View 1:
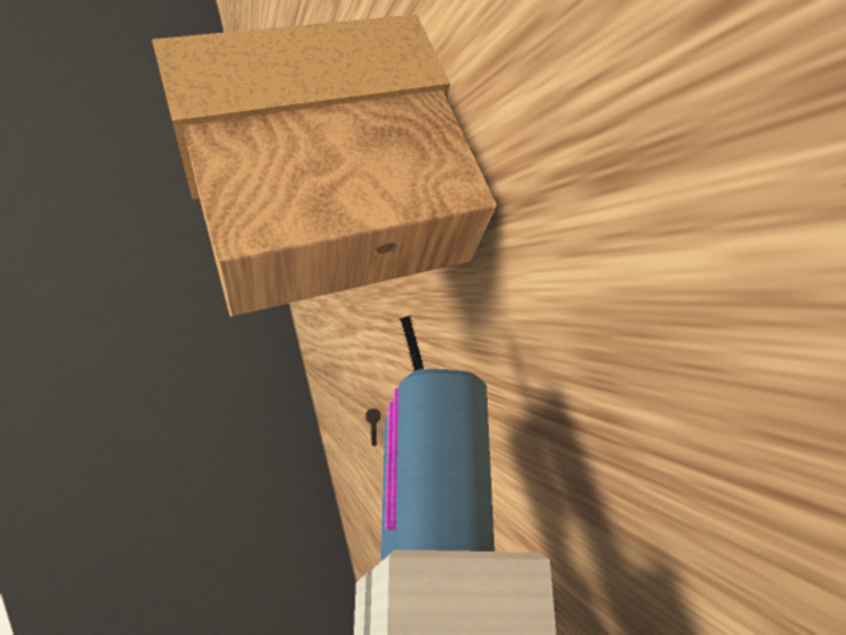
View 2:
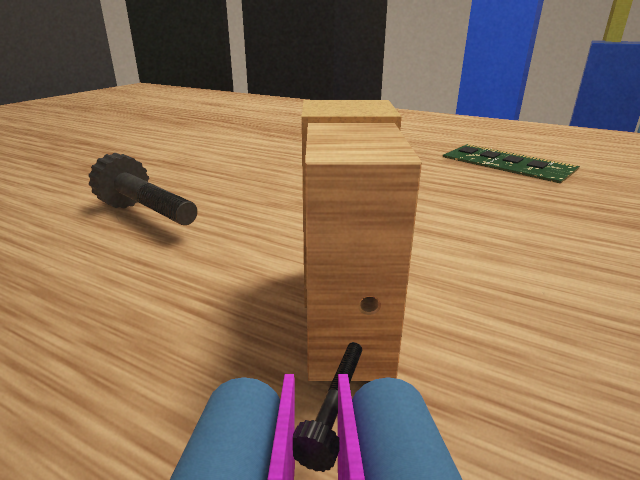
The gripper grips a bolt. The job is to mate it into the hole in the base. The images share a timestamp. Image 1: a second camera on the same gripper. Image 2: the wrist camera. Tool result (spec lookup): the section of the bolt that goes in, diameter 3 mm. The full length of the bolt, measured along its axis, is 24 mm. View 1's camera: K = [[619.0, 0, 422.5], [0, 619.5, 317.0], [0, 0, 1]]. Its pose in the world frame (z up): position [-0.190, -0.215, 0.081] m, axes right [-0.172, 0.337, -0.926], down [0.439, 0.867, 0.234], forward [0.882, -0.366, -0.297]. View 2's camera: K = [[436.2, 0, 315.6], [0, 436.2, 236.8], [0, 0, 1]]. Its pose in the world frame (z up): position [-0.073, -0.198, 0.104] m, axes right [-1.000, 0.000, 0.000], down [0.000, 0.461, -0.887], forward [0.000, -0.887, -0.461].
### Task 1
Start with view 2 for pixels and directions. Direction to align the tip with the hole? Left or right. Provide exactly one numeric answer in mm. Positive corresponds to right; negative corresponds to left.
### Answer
4.1
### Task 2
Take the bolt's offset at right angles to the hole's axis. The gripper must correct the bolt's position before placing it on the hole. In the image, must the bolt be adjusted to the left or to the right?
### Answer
To the right
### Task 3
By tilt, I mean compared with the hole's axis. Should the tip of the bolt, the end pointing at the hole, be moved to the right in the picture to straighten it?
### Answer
No
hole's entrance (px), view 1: [386, 250]
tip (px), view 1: [405, 316]
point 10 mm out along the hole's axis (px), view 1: [402, 292]
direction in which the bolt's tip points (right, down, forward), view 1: [-0.26, -0.96, 0.04]
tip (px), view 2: [355, 347]
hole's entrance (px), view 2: [369, 305]
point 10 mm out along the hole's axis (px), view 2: [375, 336]
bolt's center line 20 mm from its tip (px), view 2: [320, 432]
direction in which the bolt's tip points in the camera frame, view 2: [0.34, -0.44, 0.83]
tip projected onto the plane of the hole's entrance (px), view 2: [350, 305]
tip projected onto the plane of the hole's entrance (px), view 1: [384, 260]
